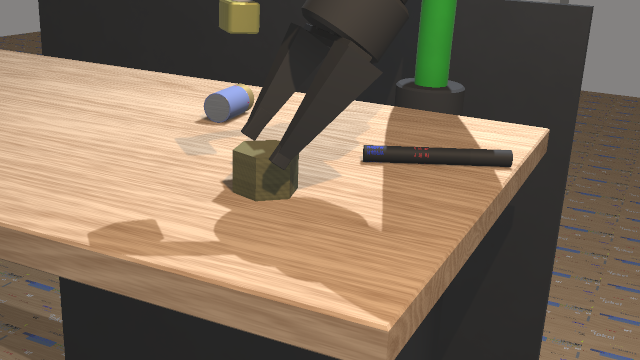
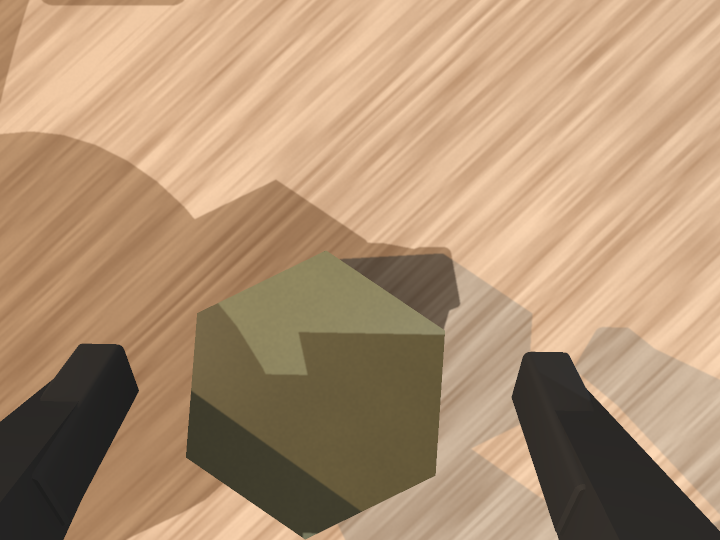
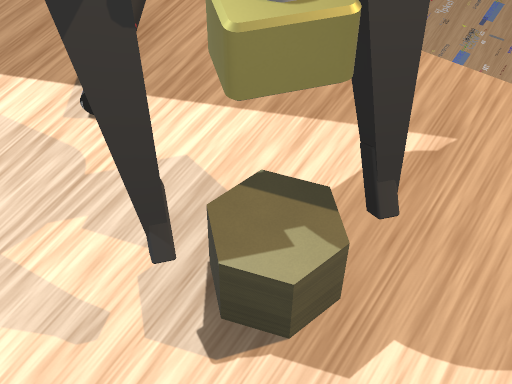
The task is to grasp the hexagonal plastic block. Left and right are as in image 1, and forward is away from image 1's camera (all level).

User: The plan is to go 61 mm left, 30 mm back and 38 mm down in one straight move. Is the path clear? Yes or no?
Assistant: No
